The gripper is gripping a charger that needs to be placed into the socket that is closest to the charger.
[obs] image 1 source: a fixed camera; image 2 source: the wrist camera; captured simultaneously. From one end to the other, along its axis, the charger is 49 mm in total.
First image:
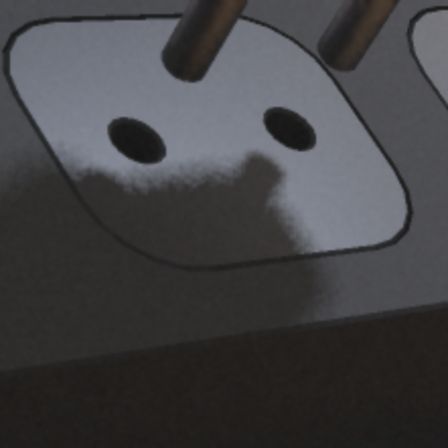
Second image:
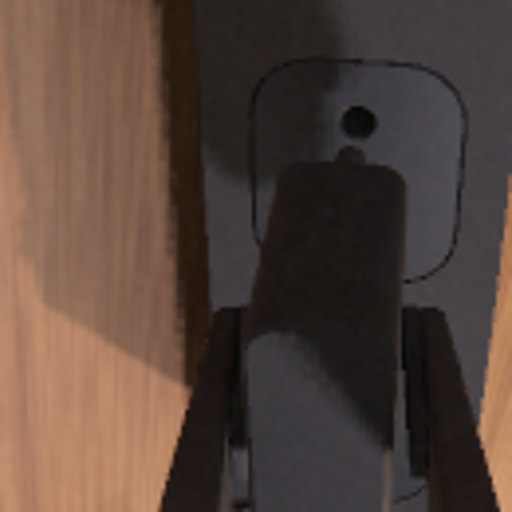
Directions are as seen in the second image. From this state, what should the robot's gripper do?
It's lined up and straight, so slide it straight in.

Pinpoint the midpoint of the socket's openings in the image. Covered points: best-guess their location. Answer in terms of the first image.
(215, 134)

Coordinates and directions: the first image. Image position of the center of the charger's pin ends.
(260, 63)

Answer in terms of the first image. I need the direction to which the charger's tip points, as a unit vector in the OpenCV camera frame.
[-0.46, 0.56, 0.69]

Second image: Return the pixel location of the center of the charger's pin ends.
(350, 213)

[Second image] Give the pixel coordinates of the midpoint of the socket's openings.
(355, 177)

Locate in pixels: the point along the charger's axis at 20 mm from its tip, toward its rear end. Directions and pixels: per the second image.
(339, 300)

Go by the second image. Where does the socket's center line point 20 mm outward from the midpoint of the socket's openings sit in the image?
(345, 256)

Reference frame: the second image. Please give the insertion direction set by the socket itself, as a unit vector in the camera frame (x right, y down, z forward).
[0.09, -0.62, 0.78]

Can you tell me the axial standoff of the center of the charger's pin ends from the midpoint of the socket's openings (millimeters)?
10

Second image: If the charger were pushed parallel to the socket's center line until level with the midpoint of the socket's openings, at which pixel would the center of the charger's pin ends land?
(355, 177)

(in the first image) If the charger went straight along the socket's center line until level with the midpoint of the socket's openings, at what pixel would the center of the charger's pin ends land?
(216, 135)
